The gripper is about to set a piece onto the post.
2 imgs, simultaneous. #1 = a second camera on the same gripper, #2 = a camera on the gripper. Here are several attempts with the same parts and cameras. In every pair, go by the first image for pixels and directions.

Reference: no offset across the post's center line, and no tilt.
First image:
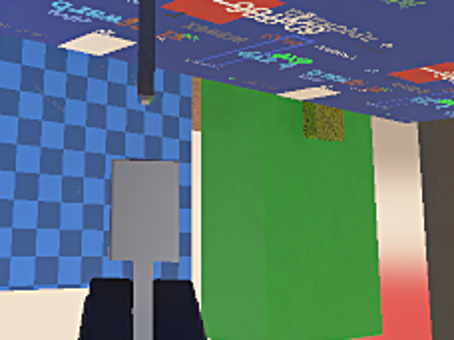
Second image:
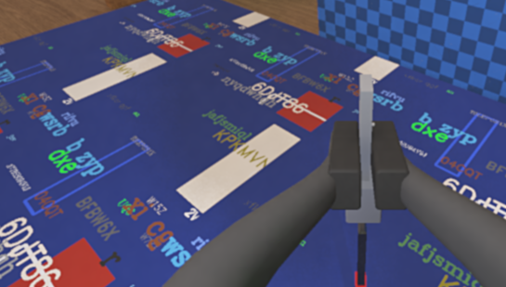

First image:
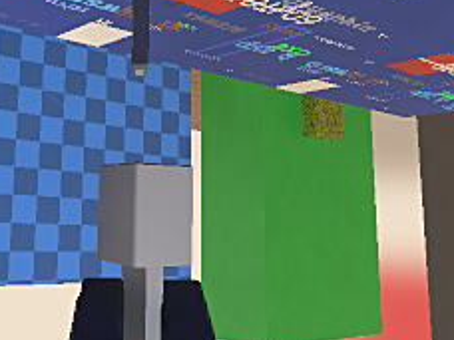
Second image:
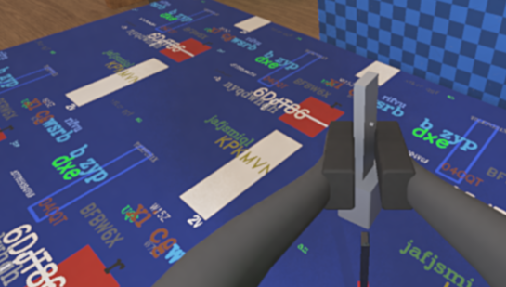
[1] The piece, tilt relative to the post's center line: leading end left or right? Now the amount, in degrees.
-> 0°
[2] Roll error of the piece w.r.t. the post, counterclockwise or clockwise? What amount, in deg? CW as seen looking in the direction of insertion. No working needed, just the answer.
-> Clockwise, 28°
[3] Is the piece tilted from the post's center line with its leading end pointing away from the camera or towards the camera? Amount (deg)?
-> Towards, 3°

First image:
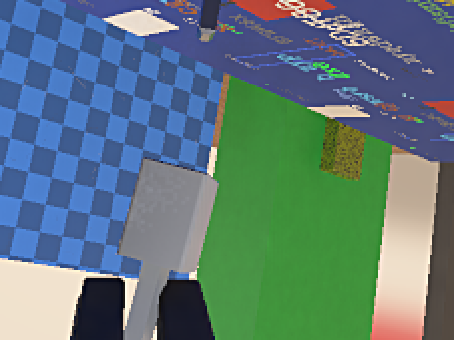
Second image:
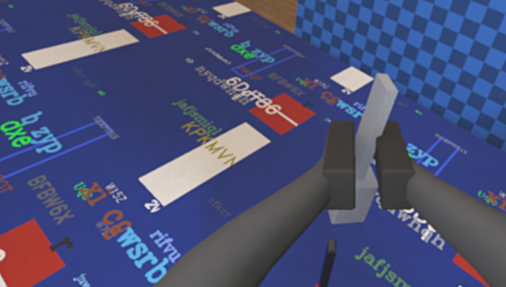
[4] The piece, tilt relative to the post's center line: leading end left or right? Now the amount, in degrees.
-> Right, 5°
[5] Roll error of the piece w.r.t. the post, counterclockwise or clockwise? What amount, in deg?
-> Counterclockwise, 16°
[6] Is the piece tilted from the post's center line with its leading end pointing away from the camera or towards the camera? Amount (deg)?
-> Towards, 2°
